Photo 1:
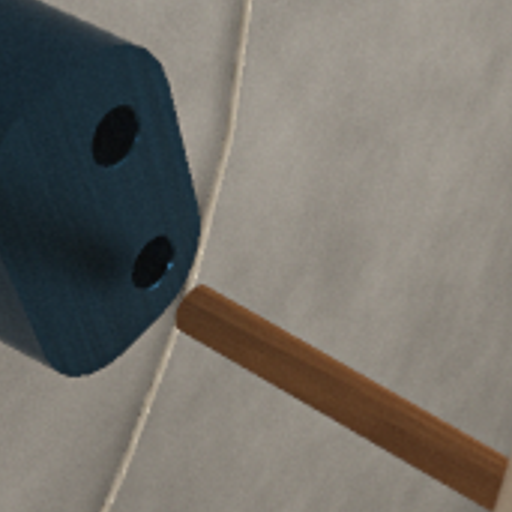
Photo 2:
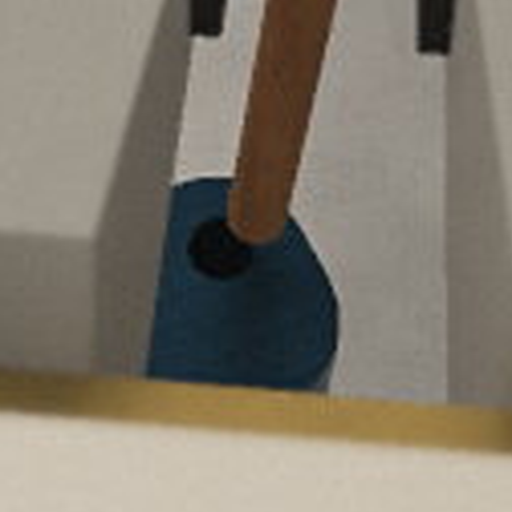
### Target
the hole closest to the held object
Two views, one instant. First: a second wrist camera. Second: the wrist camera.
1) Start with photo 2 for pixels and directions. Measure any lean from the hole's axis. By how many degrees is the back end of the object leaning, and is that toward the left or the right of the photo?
3°, toward the right.

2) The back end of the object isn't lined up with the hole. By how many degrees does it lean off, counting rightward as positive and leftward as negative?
+3°

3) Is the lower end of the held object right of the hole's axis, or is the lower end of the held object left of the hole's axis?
Right
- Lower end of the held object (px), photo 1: (192, 307)
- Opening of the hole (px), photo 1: (153, 263)
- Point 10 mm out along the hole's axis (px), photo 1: (219, 296)
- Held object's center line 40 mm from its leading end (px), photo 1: (464, 464)
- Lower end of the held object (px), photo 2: (256, 216)
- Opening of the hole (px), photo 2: (222, 247)
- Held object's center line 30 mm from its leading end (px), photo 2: (289, 58)
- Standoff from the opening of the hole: 0.0063 m
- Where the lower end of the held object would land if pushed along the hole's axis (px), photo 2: (253, 245)
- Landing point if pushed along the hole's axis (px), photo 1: (152, 287)

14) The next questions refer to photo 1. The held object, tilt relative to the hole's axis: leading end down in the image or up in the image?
Up
